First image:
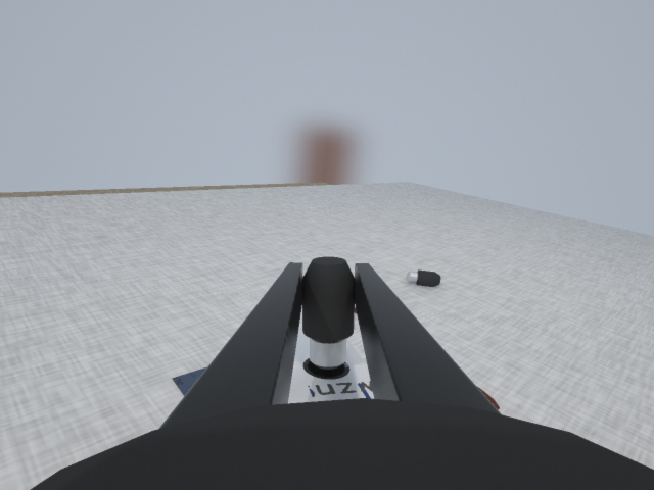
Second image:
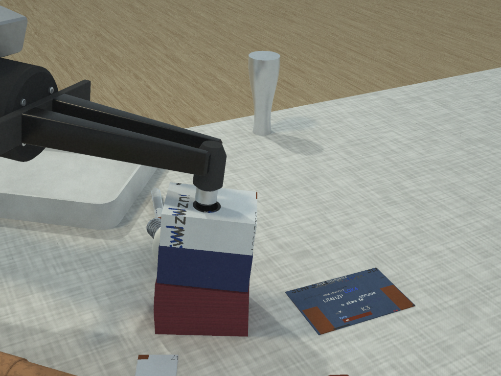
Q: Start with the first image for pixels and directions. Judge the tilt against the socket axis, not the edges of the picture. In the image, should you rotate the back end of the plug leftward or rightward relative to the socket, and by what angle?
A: Rightward, 4.4°
